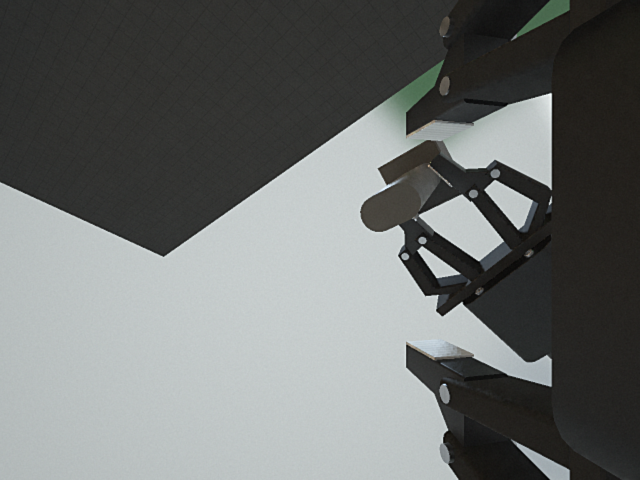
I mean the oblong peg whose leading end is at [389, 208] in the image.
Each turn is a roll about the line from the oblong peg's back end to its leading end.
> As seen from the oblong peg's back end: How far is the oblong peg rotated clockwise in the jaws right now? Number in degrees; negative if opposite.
-18
